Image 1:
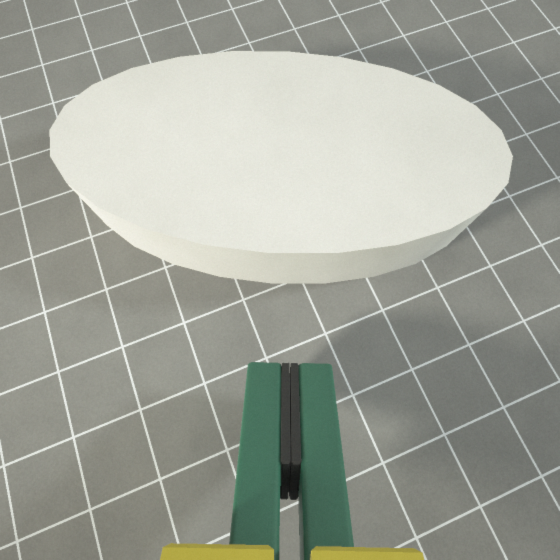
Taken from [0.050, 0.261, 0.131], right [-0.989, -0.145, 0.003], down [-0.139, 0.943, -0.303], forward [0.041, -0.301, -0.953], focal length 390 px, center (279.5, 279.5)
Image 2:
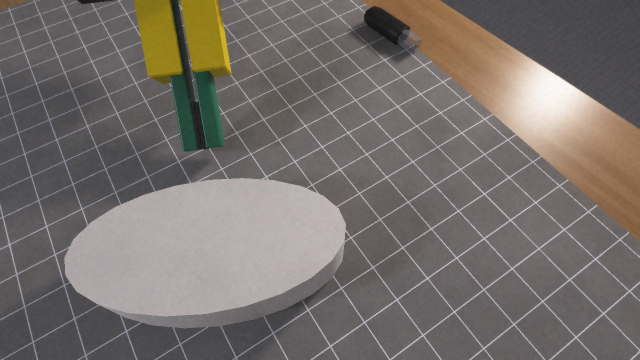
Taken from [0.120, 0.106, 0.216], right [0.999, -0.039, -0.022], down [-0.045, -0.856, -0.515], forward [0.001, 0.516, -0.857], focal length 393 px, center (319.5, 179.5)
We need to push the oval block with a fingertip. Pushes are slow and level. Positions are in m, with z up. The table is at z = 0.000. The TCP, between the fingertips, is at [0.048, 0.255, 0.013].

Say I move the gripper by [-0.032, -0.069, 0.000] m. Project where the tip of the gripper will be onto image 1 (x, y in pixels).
[409, 190]

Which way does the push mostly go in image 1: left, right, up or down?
up

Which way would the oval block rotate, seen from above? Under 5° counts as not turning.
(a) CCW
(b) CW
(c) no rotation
a
